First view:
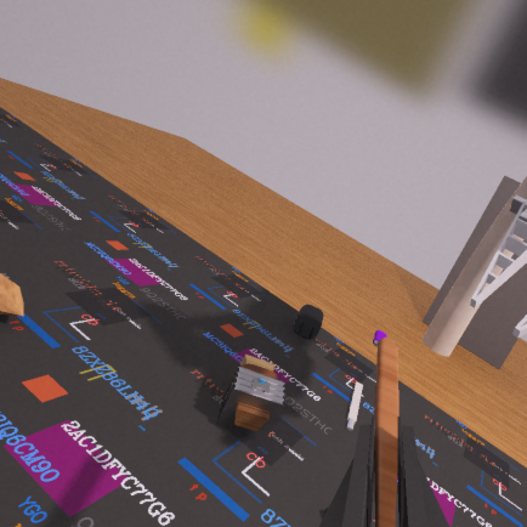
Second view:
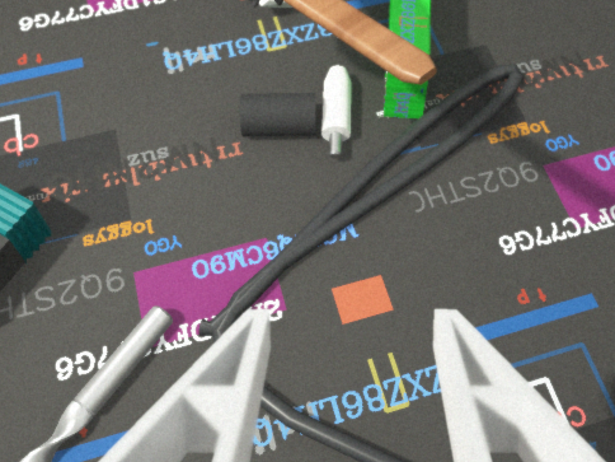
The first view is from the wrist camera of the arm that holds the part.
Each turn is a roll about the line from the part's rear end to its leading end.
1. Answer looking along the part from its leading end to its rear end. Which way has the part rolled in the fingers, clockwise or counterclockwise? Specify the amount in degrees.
27.8° counterclockwise

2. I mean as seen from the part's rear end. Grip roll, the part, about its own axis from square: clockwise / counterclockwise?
clockwise

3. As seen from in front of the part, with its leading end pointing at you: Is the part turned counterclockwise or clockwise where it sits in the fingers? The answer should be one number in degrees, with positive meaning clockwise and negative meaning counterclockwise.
-27.8
